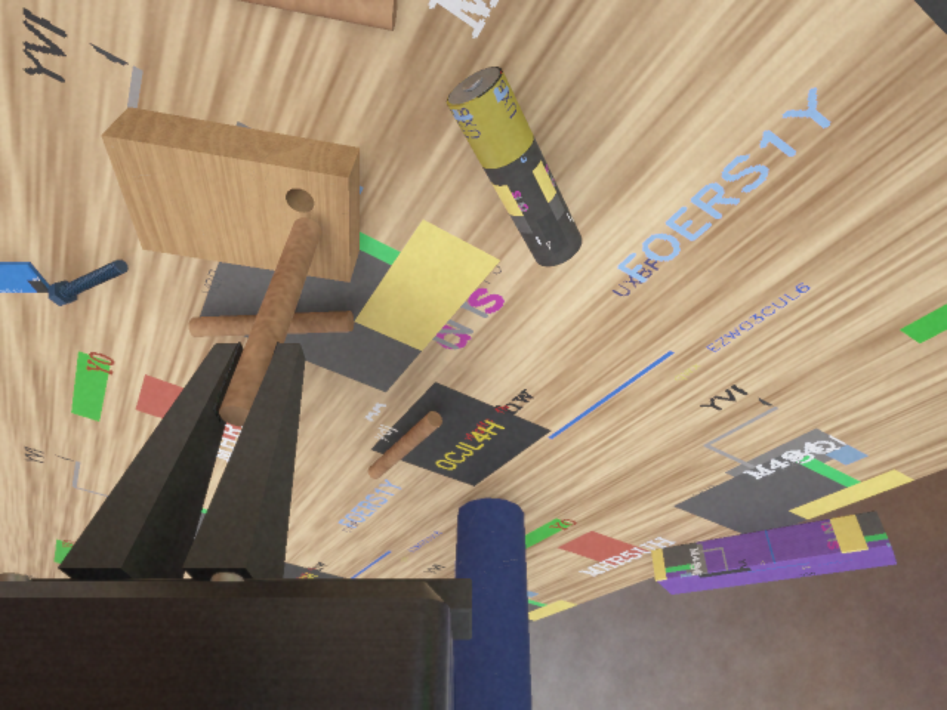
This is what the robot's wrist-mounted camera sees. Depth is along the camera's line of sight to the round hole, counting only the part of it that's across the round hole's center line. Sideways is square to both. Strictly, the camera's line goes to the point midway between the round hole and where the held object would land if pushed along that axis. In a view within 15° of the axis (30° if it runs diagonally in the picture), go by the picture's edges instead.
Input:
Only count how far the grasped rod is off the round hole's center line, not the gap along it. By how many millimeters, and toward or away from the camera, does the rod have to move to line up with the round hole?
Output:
2.8 mm toward the camera.
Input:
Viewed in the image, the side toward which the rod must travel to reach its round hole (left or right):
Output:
Left
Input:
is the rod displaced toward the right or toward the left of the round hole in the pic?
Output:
toward the right
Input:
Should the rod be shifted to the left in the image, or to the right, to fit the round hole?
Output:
It should be shifted to the left.
